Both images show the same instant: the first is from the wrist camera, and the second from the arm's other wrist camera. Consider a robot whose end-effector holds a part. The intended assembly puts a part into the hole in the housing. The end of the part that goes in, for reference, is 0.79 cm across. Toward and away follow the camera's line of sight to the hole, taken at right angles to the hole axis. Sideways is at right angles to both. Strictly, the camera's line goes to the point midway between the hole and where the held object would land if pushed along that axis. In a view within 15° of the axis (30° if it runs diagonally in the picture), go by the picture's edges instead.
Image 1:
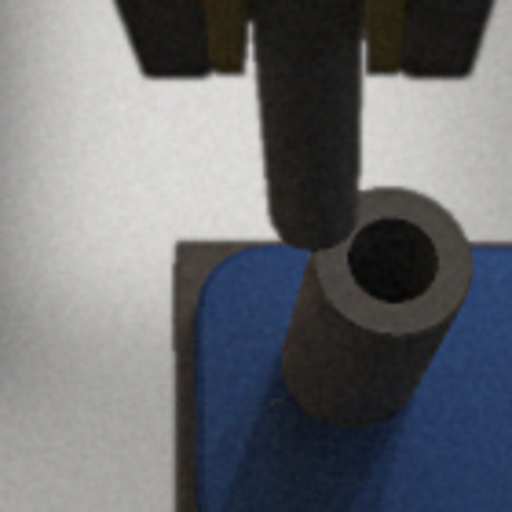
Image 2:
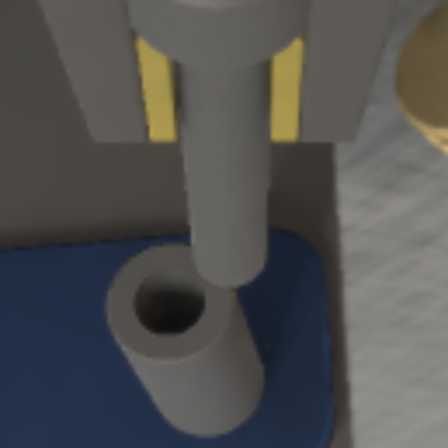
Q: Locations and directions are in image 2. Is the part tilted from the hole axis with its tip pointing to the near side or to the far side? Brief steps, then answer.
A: If it were straight, the part would be seen about 24° from end-on
It's seen about 22° from end-on
Its back end leans 24 - 22 = 2° to the near side, so its tip points to the far side
Answer: Far side
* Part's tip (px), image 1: [313, 208]
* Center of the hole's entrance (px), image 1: [393, 260]
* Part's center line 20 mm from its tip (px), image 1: [310, 105]
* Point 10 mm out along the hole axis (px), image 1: [409, 219]
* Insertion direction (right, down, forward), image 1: [-0.12, 0.34, 0.93]
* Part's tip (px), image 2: [229, 252]
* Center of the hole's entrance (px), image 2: [169, 301]
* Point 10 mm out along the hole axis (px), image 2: [154, 269]
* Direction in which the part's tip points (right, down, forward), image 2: [0.00, 0.35, 0.94]
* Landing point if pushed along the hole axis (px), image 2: [244, 294]
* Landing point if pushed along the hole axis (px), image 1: [299, 260]
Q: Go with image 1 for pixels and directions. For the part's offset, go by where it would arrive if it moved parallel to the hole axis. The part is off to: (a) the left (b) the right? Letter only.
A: a
